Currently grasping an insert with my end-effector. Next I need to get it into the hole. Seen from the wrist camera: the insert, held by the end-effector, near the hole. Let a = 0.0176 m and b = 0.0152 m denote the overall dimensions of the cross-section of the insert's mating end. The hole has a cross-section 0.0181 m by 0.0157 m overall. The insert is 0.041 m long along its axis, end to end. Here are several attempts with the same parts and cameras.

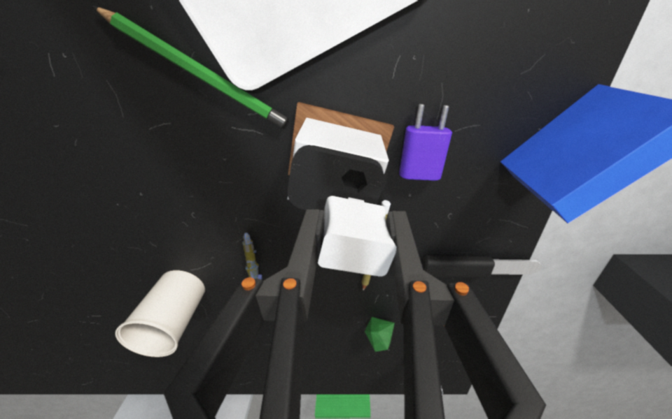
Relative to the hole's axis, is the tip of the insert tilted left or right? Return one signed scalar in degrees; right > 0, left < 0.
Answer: -2
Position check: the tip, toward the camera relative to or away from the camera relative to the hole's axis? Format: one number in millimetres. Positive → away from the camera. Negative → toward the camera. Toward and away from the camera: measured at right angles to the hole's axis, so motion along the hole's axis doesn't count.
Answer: 5
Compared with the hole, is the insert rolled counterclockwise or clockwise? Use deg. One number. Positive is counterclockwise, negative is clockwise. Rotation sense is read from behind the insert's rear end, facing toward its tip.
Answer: -1
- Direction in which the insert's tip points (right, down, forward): [-0.04, -0.51, 0.86]

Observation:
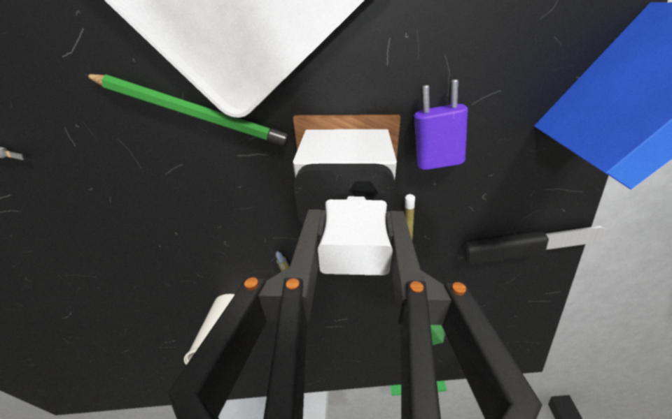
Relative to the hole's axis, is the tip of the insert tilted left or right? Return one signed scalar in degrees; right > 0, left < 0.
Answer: 1
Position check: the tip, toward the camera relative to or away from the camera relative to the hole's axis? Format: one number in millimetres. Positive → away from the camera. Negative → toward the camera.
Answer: 3
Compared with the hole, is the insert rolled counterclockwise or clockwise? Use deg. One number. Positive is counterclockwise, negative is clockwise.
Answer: -1
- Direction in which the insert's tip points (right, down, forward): [0.03, -0.61, 0.79]

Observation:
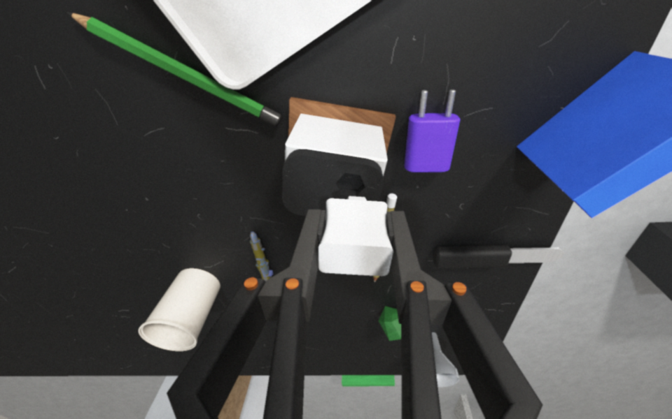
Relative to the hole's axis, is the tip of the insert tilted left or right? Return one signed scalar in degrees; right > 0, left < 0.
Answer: 0
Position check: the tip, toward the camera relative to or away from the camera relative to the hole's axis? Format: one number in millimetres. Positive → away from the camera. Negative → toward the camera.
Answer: 5
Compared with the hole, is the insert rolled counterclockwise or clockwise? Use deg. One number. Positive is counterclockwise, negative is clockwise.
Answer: 5
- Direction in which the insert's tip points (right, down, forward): [0.03, -0.61, 0.79]

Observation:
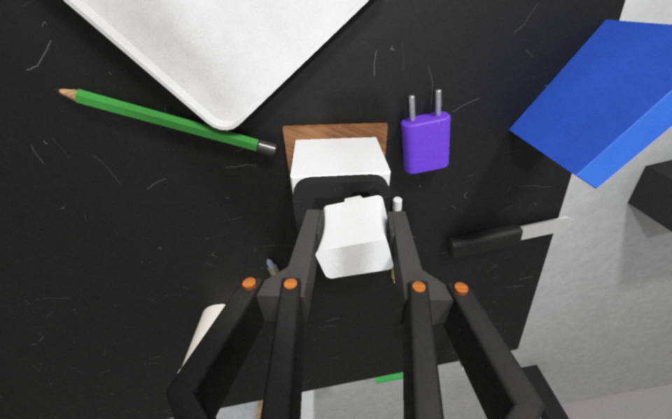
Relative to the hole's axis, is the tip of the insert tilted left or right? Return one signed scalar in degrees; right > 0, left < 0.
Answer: 7
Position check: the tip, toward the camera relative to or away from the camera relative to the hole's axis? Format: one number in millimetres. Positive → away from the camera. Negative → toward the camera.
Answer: -7
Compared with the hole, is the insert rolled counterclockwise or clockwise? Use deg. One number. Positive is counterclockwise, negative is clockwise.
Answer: 15
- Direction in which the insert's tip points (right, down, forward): [0.03, -0.61, 0.79]

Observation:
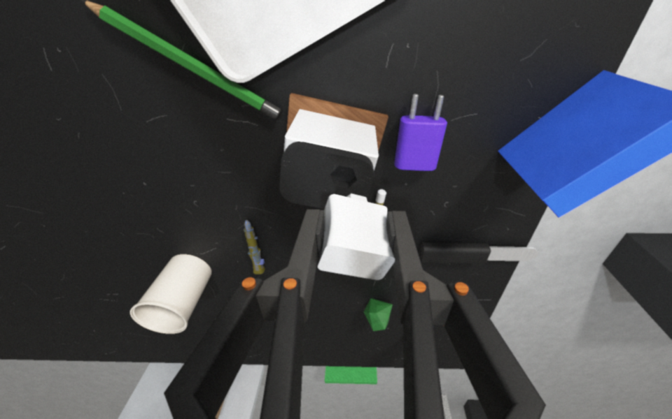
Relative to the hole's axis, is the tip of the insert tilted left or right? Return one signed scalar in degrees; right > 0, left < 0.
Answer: -3
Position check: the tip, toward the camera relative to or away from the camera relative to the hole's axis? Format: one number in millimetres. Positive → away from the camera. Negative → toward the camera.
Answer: -1
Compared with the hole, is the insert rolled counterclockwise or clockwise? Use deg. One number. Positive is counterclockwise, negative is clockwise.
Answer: -6
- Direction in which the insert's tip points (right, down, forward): [-0.01, -0.69, 0.73]

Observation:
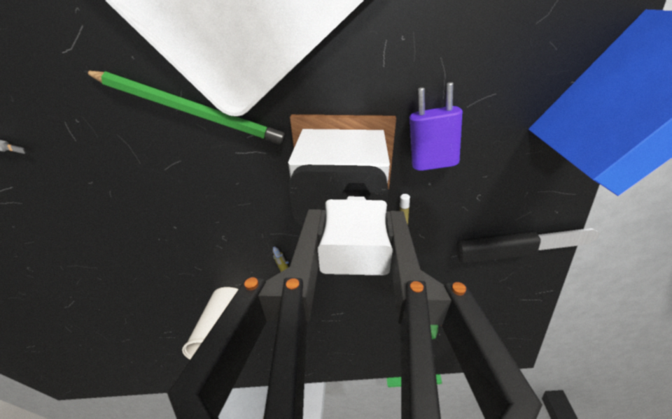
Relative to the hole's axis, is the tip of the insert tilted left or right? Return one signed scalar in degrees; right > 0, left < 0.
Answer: 0
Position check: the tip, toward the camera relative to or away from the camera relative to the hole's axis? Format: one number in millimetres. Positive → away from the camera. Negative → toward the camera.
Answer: 0
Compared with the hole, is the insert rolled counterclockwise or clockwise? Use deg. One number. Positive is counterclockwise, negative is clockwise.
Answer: 0
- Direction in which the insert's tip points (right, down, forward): [0.03, -0.61, 0.79]
